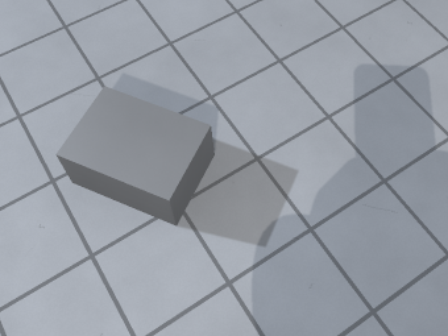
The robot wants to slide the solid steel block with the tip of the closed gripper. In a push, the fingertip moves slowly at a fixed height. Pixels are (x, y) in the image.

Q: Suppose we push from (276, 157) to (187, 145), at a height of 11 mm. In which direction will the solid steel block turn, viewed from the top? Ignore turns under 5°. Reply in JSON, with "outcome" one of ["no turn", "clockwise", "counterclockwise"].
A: {"outcome": "counterclockwise"}
